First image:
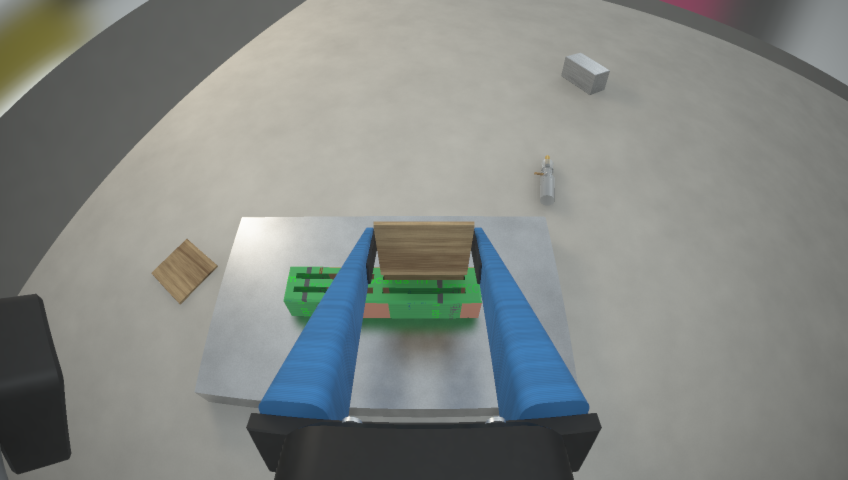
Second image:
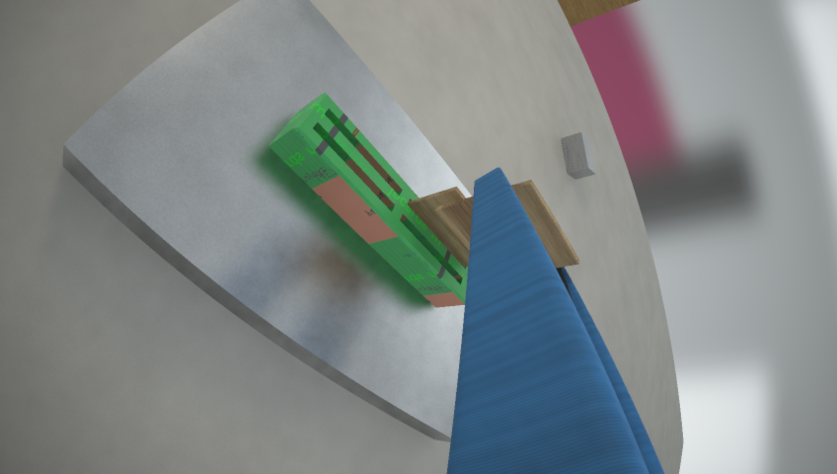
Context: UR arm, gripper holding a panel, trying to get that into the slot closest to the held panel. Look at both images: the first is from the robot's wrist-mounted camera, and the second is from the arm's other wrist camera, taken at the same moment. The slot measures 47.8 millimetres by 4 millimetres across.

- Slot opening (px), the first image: (424, 290)
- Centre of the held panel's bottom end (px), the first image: (424, 273)
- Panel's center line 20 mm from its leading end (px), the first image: (424, 251)
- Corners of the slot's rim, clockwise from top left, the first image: (382, 287), (465, 287), (465, 293), (382, 293)
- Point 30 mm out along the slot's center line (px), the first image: (424, 261)
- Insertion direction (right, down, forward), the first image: [0.00, 0.61, 0.80]
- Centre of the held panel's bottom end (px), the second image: (466, 244)
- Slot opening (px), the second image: (433, 251)
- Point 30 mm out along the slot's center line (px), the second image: (489, 239)
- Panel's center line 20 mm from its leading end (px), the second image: (506, 236)
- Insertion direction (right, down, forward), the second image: [-0.74, 0.18, 0.65]
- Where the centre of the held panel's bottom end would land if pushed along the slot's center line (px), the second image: (433, 251)
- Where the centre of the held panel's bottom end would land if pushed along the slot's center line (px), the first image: (424, 290)
